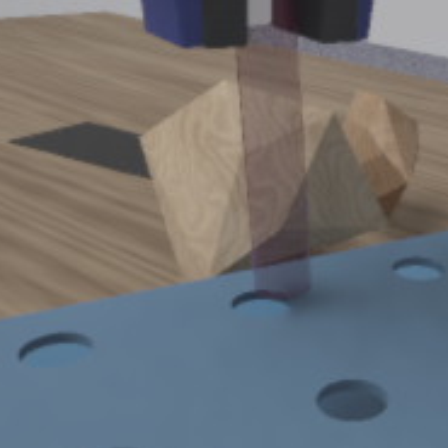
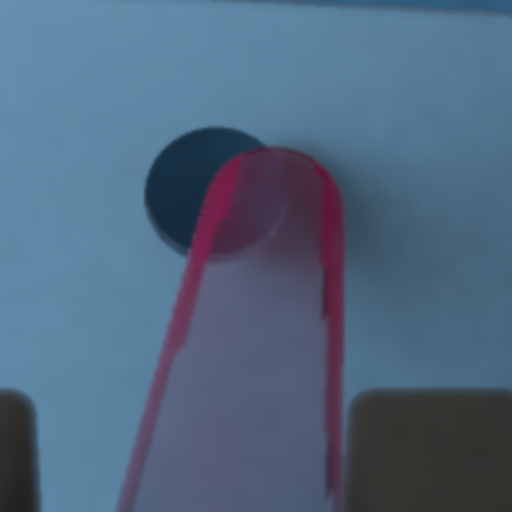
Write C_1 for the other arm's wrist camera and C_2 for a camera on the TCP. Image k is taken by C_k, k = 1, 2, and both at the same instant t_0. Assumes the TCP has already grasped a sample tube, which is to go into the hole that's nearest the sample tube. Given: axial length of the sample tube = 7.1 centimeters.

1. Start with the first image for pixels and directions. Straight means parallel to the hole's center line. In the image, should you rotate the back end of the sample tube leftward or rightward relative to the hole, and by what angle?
Rightward, 5°
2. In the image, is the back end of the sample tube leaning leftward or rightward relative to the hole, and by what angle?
Leftward, 5°
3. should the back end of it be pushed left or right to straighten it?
right
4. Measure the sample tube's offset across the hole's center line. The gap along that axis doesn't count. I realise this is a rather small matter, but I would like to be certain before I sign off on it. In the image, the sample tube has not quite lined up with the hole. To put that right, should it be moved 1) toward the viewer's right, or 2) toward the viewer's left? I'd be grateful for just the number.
2
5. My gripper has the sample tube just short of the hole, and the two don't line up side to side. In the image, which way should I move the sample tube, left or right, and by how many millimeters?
Left, 4.2 mm
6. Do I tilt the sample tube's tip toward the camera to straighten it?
Yes.
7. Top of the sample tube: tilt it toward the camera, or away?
Away
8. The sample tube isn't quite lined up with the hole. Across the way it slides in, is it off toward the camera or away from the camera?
away
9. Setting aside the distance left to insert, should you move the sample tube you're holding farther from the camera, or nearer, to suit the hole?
Nearer
